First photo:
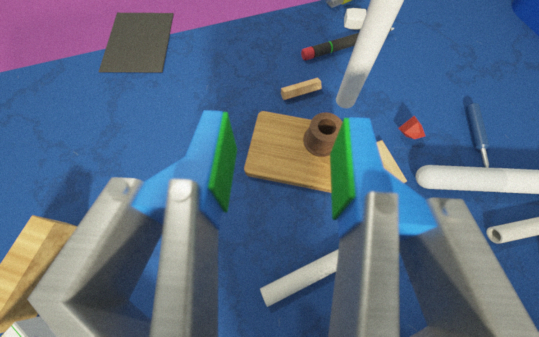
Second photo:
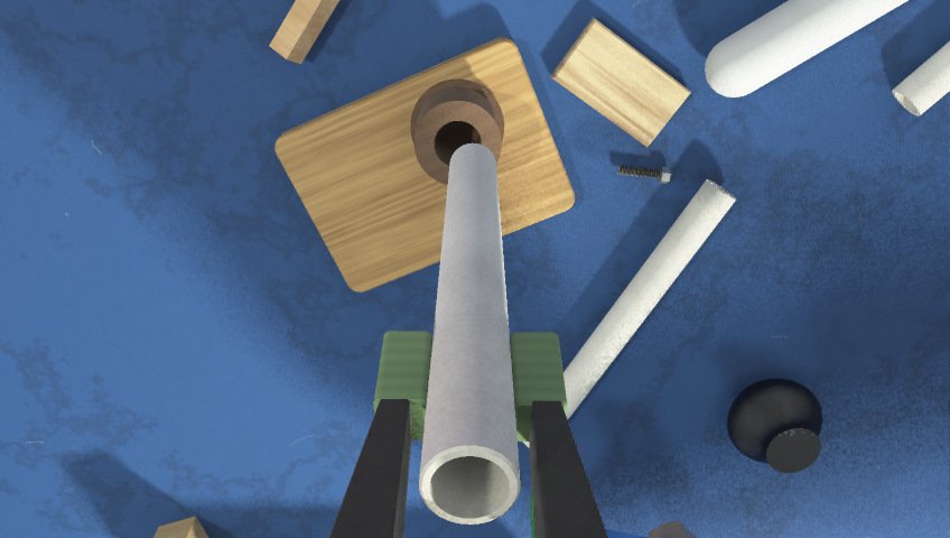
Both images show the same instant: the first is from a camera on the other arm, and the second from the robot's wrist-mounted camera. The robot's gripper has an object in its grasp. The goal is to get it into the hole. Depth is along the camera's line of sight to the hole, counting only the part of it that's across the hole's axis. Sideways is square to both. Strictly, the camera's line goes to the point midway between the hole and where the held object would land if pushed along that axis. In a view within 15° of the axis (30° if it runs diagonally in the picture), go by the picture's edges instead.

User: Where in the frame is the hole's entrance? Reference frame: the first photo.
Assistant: (327, 126)
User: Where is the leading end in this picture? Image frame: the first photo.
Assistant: (345, 100)
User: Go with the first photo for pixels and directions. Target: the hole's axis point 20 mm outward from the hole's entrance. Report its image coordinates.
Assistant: (334, 110)
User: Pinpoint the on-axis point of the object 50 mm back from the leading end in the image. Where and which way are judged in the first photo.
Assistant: (375, 27)
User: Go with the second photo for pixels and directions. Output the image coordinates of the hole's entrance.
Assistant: (457, 144)
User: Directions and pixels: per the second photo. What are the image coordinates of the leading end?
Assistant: (473, 165)
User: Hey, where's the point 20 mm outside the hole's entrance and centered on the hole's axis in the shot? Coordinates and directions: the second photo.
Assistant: (458, 164)
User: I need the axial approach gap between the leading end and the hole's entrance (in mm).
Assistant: 30.0 mm
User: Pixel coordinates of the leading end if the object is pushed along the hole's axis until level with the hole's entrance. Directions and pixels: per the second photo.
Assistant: (470, 135)
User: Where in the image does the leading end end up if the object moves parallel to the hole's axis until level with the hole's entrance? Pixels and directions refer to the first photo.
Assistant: (332, 126)
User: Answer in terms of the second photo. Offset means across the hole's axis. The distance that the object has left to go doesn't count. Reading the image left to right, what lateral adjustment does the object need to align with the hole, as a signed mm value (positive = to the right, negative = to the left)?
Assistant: -3.4 mm
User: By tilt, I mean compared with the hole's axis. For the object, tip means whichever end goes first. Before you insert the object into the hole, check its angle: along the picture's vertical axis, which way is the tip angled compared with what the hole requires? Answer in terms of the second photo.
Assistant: Up
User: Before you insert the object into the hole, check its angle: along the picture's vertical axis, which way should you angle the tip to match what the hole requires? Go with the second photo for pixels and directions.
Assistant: Down
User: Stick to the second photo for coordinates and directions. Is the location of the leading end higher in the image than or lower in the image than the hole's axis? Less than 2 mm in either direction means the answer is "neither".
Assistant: higher
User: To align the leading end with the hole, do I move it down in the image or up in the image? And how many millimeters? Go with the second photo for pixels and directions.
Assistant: down, 2.6 mm
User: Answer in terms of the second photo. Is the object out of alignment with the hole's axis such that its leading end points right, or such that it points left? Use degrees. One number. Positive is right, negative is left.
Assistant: +2
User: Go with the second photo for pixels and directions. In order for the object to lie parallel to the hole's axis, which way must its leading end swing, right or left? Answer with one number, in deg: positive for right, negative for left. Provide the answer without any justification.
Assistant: -2
